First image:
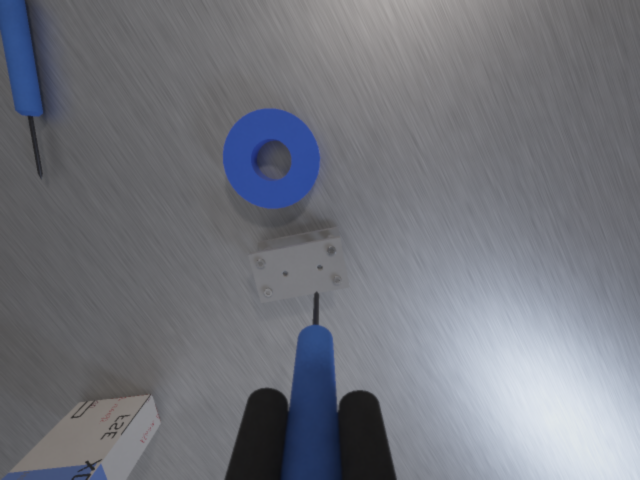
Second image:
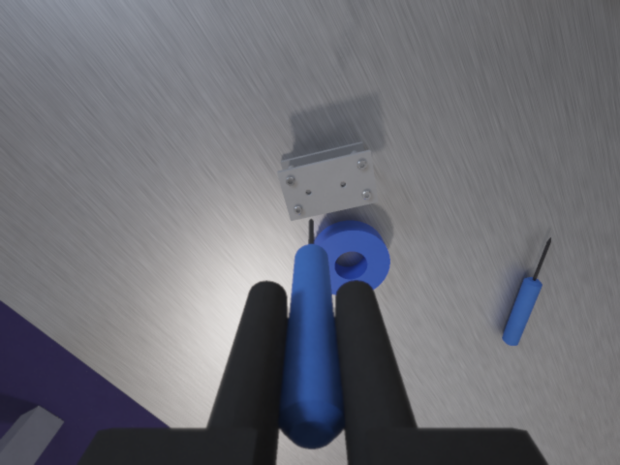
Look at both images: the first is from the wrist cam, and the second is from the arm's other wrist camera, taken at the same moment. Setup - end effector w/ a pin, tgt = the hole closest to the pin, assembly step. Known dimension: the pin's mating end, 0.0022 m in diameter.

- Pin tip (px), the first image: (316, 291)
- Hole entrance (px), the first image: (319, 267)
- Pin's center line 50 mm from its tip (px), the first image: (314, 374)
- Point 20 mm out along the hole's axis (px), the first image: (318, 282)
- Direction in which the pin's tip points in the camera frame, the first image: [0.00, -0.28, 0.96]
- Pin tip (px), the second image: (311, 218)
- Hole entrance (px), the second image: (308, 192)
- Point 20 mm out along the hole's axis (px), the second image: (309, 206)
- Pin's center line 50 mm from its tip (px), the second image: (311, 286)
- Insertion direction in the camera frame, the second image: [-0.01, -0.44, 0.90]
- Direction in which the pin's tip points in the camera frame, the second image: [0.00, -0.41, 0.91]
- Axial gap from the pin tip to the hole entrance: 32.0 mm
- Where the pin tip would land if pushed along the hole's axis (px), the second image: (310, 194)
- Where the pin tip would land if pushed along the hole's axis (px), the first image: (318, 265)
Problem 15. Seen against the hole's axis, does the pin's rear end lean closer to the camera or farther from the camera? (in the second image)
Closer
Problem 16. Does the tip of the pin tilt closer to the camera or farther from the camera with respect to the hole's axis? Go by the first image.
Closer
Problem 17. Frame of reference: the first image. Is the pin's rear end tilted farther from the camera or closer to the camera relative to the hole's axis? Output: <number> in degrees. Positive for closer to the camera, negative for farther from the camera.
-1.6
